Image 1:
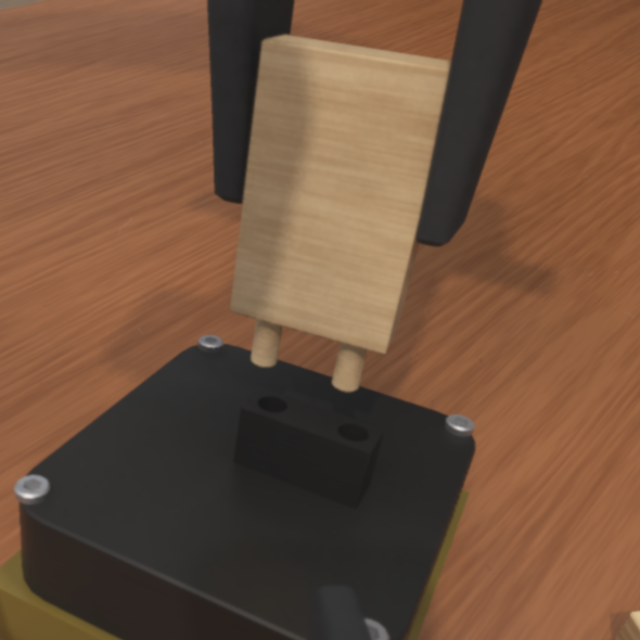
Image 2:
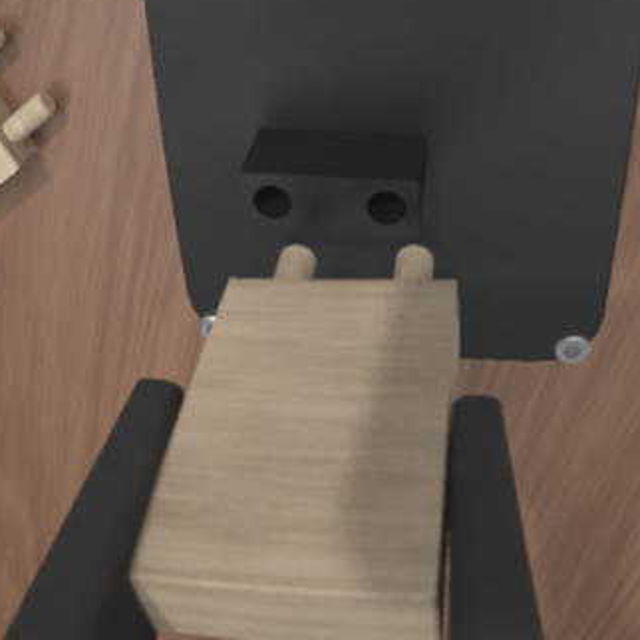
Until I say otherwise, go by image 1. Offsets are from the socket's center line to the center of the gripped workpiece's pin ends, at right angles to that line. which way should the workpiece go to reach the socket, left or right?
right
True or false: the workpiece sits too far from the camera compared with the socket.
True
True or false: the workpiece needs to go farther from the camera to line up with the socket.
False
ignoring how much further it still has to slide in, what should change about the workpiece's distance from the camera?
make it closer
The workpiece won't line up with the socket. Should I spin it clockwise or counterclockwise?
Spin it 3.9° clockwise.
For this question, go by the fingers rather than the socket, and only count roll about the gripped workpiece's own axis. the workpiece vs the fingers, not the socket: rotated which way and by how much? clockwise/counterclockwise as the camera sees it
counterclockwise, 3.9°
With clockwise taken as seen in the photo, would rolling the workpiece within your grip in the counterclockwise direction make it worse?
Yes
